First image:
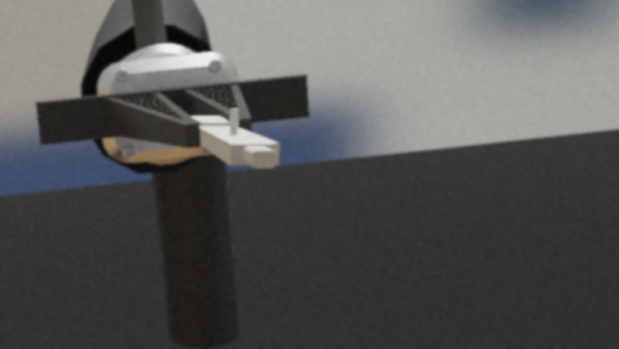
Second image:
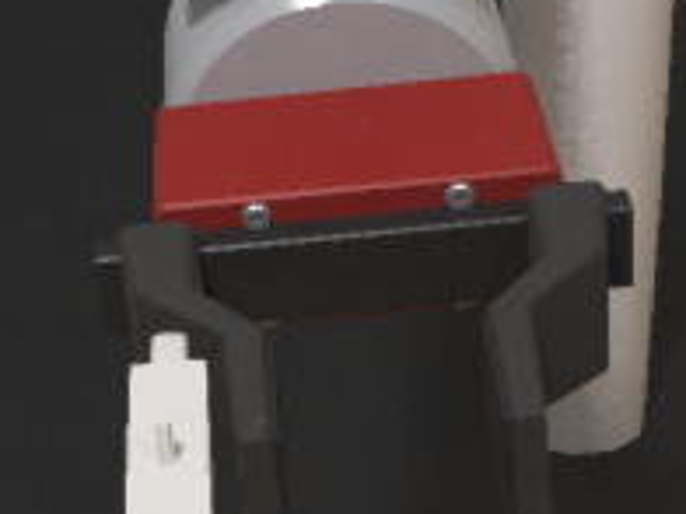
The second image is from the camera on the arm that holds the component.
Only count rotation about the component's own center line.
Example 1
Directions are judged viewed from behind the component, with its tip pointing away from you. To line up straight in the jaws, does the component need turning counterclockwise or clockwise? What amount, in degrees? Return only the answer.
clockwise, 6 deg

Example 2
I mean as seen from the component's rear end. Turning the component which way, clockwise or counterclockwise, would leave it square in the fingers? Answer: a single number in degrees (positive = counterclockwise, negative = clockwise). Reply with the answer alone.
-6
